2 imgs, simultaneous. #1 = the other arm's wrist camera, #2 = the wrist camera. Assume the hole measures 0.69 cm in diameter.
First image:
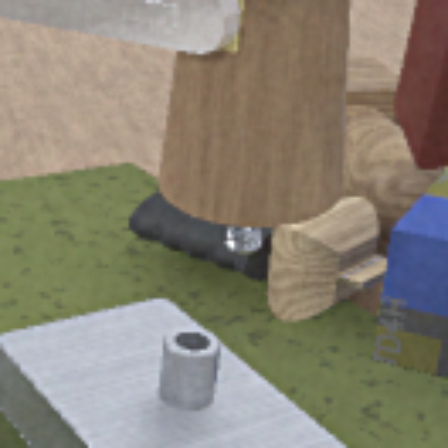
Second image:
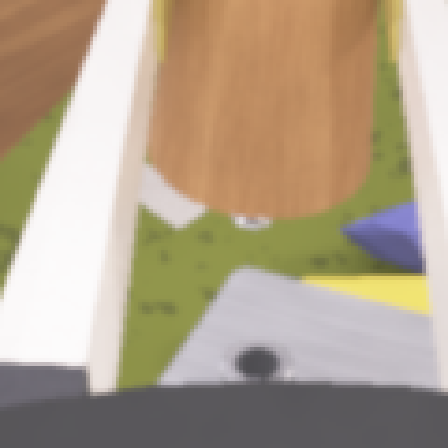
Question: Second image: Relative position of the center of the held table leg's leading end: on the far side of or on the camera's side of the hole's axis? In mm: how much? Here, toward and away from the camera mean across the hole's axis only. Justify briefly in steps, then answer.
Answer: The second image: tip at (251, 216), hole at (257, 363)
The first image: tip at (243, 245), hole at (192, 341)
Let g be the gap along the axis, d the offset away from the second image's camera, and s the offset to the right in the second image
s ≈ -0.5 mm
In the second image it looks 20.8 mm out along the axis: 0.7 g + 0.72 d = 20.8
In the first image it looks 17.8 mm out along the axis: 0.86 g - 0.24 d - 0.45 s = 17.8
Solving: g = 22.4 mm, d = 7.1 mm
=> Far side, 7.1 mm
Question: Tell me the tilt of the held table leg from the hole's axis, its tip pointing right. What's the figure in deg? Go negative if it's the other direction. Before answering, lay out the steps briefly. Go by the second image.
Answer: Tip at (251, 216)
30 mm back along its center line: (270, 36)
If it were straight, that would be at (249, 35)
The difference has a component of 21.9 px right
At about 7.78 px/mm, that's 21.9 / 7.78 = 2.8 mm
Its back end leans asin(2.8 / 30) = 5° that way, so its tip points left
=> -5
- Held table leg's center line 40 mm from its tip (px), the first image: (264, 20)
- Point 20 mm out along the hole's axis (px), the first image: (204, 245)
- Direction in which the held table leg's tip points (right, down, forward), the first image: [0.03, 0.82, 0.57]
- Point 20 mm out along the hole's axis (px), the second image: (255, 263)
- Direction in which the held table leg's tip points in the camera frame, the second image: [-0.09, 0.88, 0.46]
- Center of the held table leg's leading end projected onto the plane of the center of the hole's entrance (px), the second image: (253, 329)
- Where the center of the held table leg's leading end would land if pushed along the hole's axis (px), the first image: (227, 353)
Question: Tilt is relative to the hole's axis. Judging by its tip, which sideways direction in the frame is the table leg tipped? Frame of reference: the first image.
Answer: Right
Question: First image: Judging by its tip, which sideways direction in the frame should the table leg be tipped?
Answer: Left
